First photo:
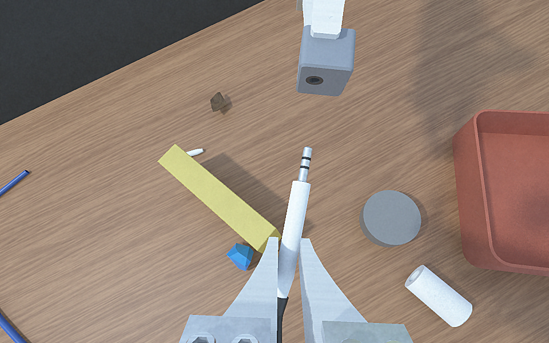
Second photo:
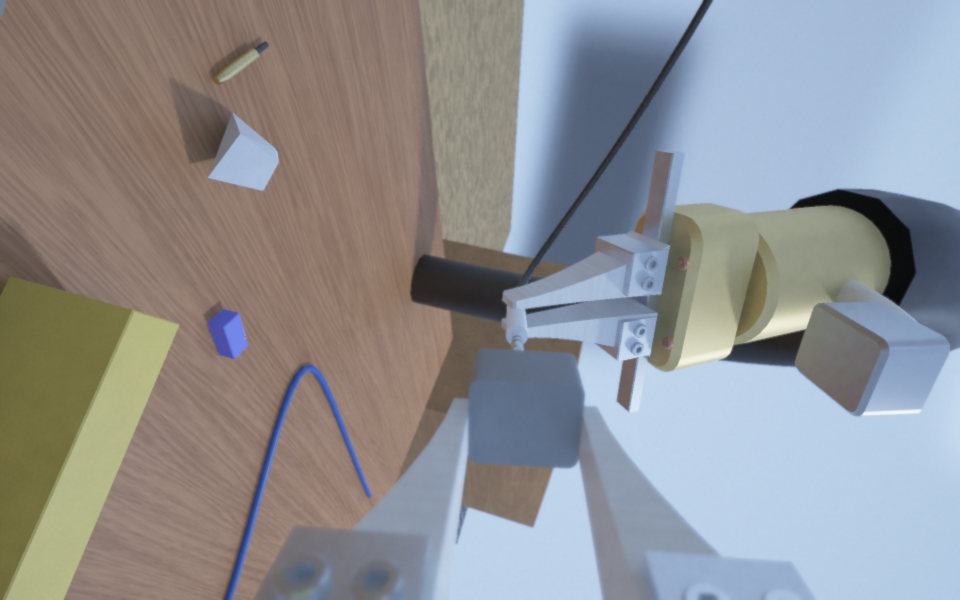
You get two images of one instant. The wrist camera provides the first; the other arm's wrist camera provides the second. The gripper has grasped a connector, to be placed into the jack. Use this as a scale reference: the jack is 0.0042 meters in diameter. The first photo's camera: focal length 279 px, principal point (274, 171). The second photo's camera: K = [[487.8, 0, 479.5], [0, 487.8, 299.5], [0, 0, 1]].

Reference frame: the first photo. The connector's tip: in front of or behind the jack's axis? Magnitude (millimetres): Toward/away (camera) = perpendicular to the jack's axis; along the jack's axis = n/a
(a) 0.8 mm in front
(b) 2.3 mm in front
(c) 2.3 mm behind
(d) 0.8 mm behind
c
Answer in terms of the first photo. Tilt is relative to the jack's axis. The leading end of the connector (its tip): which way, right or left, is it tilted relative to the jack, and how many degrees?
Right, 5°
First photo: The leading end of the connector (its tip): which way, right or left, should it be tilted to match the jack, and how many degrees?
Left, 5°
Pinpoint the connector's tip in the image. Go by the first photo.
(308, 147)
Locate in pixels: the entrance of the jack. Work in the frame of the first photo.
(314, 80)
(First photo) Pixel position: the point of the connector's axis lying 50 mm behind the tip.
(283, 281)
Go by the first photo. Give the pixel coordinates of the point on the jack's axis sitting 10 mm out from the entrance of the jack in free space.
(312, 104)
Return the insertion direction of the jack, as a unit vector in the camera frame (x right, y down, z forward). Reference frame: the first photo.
[0.11, -0.98, 0.16]
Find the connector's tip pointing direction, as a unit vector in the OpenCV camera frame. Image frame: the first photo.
[0.20, -0.97, 0.16]
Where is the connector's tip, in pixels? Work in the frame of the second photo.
(517, 350)
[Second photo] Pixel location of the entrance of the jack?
(528, 399)
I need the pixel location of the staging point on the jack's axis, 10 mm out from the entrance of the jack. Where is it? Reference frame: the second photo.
(526, 379)
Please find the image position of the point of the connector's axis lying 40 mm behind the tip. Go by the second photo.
(516, 313)
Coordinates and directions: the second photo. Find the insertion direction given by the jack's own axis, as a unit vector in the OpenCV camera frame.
[-0.06, 0.32, -0.94]
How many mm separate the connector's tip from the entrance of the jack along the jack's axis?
26.5 mm
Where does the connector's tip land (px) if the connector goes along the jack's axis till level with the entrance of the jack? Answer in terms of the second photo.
(518, 397)
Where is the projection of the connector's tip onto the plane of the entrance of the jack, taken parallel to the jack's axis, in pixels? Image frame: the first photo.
(314, 83)
